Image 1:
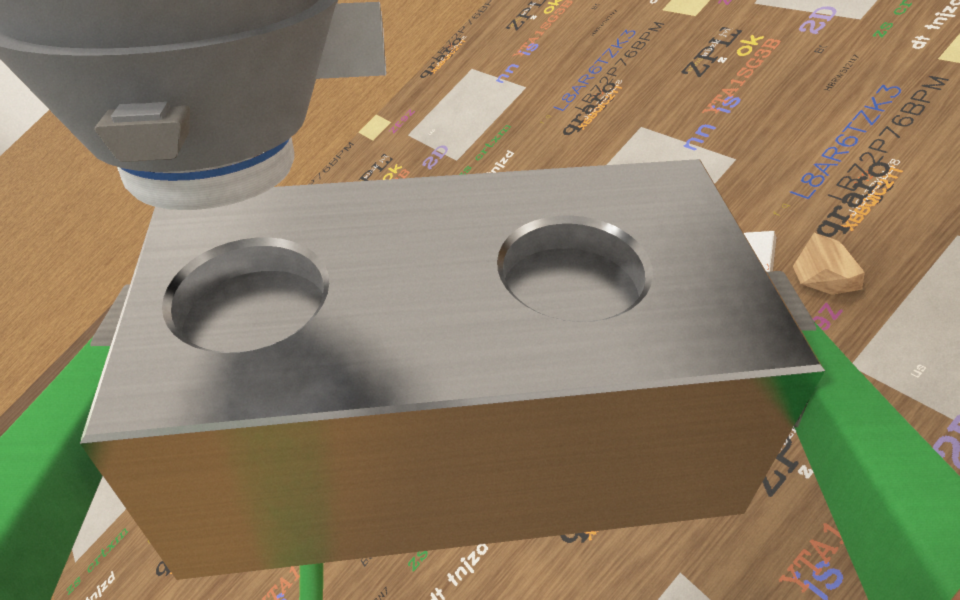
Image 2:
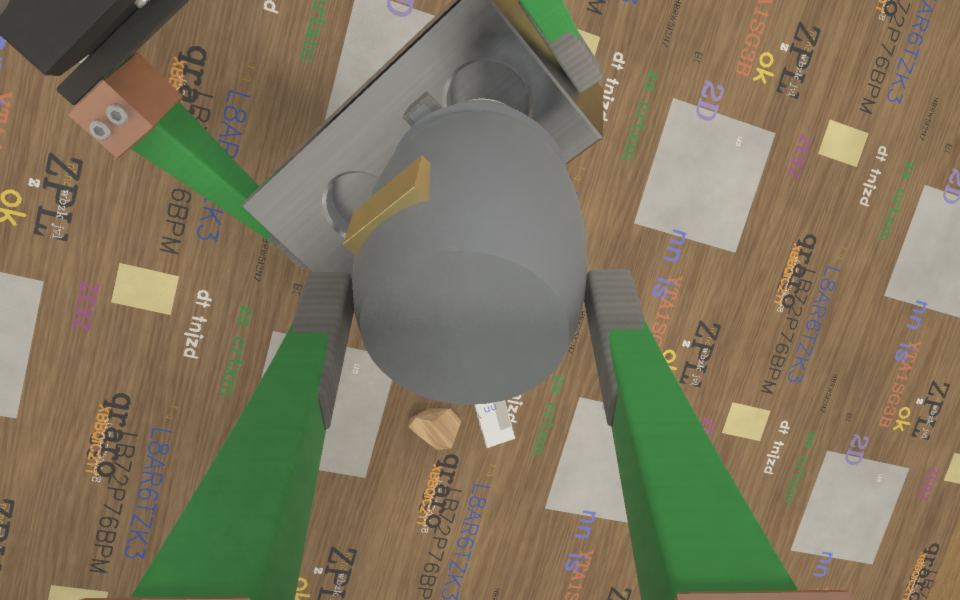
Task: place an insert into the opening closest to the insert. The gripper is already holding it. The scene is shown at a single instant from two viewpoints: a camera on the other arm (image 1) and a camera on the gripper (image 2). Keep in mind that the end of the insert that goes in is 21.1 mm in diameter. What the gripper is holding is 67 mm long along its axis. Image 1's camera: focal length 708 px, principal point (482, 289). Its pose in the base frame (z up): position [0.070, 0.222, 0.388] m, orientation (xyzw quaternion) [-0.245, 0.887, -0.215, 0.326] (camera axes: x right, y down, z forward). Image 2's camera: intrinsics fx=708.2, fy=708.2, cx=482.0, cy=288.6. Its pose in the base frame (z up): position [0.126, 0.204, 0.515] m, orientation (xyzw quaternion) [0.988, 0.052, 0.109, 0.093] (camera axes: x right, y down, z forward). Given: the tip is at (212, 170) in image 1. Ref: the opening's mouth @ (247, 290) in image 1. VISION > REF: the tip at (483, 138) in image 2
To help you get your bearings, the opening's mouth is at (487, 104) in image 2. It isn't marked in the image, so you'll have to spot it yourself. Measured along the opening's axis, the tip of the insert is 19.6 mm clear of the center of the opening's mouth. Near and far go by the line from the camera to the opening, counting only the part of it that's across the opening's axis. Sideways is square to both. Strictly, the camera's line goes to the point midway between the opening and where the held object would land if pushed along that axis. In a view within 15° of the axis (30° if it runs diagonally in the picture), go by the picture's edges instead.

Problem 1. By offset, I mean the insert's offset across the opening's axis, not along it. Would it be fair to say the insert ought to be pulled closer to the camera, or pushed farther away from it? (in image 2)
pulled
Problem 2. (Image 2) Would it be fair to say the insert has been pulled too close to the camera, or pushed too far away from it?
pushed
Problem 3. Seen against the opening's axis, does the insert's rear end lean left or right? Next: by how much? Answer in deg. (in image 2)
8° right
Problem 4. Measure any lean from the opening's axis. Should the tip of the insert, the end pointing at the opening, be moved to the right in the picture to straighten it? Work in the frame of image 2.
Yes
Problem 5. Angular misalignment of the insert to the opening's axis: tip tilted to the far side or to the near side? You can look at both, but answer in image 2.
Near side
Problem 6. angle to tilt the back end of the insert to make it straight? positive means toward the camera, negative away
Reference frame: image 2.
+4°
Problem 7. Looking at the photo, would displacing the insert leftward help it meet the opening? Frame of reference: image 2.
Yes
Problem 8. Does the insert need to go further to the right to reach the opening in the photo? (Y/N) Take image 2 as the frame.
N
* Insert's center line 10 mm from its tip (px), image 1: (193, 96)
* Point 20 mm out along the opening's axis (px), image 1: (211, 178)
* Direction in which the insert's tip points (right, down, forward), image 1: [0.01, 0.80, 0.60]
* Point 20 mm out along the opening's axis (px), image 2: (475, 132)
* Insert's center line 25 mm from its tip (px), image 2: (477, 195)
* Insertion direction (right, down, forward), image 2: [0.15, -0.54, 0.83]
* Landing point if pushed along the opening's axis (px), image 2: (494, 110)
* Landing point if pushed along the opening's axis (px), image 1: (246, 279)
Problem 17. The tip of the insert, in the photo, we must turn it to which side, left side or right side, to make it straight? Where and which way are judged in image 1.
right
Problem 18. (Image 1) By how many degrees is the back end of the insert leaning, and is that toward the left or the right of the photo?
3°, toward the right.
